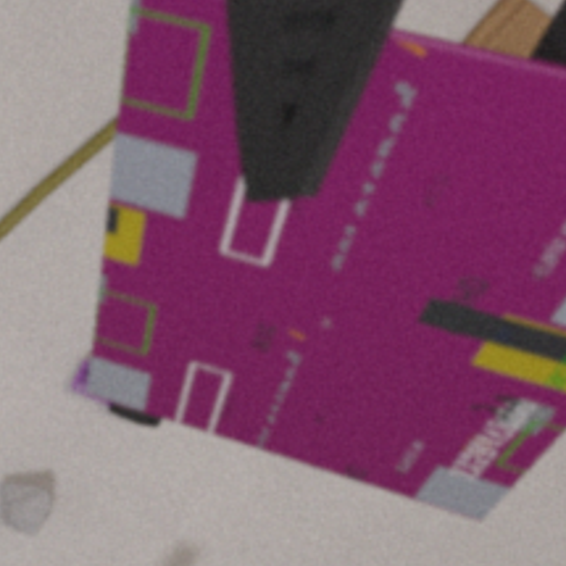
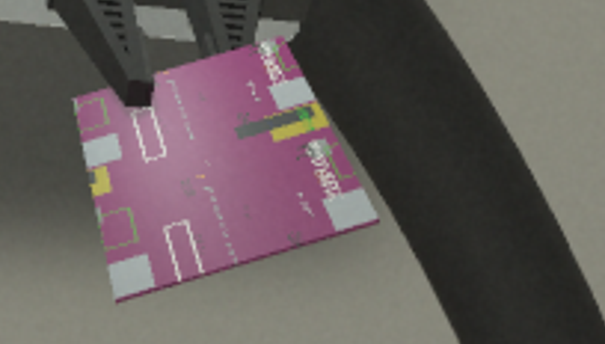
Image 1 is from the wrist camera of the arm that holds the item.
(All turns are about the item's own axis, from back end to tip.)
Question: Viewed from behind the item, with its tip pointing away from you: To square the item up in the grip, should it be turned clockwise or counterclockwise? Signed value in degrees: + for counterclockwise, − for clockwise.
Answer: 24

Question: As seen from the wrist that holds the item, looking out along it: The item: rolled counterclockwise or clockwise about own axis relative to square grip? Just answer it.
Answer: Clockwise

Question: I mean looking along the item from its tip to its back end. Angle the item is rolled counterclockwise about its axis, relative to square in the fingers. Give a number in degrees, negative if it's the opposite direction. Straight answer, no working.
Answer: 24

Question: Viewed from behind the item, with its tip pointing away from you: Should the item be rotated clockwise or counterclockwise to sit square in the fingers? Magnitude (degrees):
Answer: Counterclockwise, 24°
